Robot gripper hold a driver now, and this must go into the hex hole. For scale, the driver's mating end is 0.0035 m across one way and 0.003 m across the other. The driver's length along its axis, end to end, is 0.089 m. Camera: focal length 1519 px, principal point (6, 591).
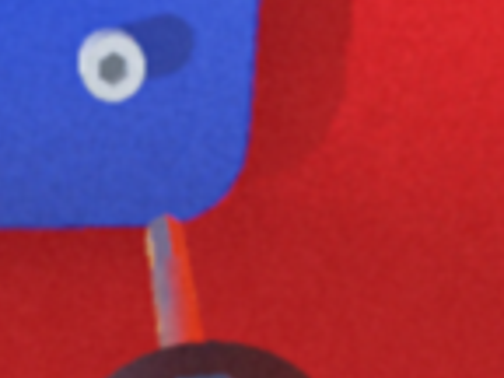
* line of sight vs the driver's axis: 22 degrees
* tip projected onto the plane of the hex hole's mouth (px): (106, 94)

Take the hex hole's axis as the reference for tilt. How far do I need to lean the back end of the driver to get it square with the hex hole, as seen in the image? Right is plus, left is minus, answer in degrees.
4°

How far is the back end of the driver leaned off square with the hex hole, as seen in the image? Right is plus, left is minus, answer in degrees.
-4°

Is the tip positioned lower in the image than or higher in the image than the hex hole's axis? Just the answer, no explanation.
lower

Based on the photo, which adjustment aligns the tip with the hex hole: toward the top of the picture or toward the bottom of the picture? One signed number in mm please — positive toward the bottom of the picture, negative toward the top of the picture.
-3

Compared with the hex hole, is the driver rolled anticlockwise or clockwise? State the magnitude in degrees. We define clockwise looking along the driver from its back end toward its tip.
Unclear from this view: probably between 25 degrees clockwise and 4 degrees anticlockwise. I'd look again from closer, or from another side.
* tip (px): (164, 231)
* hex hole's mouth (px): (113, 68)
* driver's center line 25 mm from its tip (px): (183, 352)

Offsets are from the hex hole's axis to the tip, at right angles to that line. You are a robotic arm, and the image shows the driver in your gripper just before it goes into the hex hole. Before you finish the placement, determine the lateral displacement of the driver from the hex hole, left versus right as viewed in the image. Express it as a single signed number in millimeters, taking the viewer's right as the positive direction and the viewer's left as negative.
-1 mm
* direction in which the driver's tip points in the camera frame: [0.02, -0.58, 0.82]

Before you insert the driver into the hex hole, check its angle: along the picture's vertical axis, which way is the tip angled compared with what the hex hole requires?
Up

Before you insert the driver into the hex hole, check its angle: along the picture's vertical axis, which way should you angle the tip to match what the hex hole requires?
Down
